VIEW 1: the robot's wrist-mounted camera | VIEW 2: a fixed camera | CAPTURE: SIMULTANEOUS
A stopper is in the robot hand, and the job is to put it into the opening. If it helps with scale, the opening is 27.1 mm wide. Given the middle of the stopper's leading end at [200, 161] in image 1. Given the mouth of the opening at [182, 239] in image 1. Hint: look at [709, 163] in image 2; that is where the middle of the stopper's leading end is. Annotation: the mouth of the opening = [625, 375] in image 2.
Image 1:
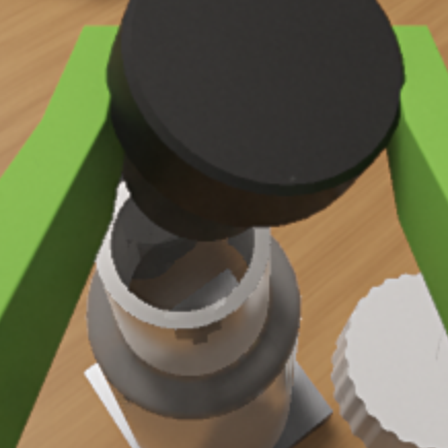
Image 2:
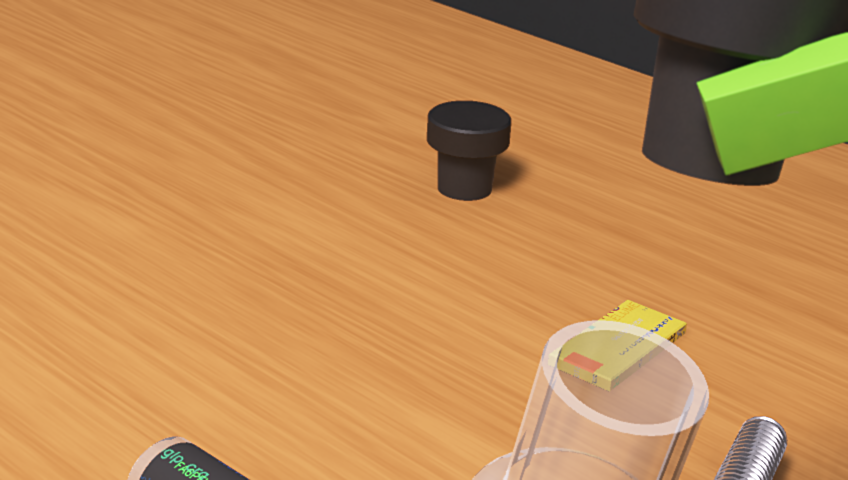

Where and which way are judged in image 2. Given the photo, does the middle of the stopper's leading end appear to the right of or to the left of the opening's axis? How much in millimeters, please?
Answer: right, 1.7 mm
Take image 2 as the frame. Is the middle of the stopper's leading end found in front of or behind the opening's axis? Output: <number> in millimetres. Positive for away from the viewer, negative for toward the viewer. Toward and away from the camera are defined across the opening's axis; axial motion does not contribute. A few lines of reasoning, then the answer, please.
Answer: Image 2: leading end at [709, 163], opening at [625, 375]
Image 1: leading end at [200, 161], opening at [182, 239]
Let g be the gap along the axis, d the offset away from image 2's camera, and s the offset to the right in image 2
s ≈ 1.7 mm
In image 2 it looks 40.5 mm out along the axis: 0.79 g + 0.61 d = 40.5
In image 1 it looks 4.6 mm across the axis (right is positive): 0.83 d - 0.56 s = 4.6
Solving: g = 46.1 mm, d = 6.7 mm
=> 6.7
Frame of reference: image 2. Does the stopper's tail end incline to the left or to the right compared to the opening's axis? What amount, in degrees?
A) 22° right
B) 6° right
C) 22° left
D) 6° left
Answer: D
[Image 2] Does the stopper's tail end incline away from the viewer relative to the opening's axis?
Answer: yes
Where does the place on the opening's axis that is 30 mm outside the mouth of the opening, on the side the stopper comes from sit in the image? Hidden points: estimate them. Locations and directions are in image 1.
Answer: [172, 177]
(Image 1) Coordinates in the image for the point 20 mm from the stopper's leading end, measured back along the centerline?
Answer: [236, 104]
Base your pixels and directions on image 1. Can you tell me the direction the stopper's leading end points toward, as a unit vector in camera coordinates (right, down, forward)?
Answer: [-0.28, 0.52, 0.81]
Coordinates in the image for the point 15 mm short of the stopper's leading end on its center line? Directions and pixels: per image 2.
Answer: [728, 81]
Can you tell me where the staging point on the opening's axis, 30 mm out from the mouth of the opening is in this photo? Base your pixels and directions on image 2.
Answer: [668, 251]
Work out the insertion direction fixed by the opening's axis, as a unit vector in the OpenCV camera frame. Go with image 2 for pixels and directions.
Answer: [-0.19, 0.80, 0.58]
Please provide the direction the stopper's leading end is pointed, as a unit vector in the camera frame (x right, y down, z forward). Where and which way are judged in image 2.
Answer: [-0.15, 0.93, 0.33]
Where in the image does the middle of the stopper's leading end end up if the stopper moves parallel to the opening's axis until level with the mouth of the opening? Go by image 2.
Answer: [640, 358]
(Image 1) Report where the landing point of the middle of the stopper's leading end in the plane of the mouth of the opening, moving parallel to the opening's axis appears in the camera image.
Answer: [211, 260]
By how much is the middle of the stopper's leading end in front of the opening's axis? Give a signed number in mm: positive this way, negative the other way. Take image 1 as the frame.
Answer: 5.0
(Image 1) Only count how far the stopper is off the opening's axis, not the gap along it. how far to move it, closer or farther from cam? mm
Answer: farther, 5.0 mm
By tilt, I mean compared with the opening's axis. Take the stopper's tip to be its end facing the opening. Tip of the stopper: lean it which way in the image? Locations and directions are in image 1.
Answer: Right
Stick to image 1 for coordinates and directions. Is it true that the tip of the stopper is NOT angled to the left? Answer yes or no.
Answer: no
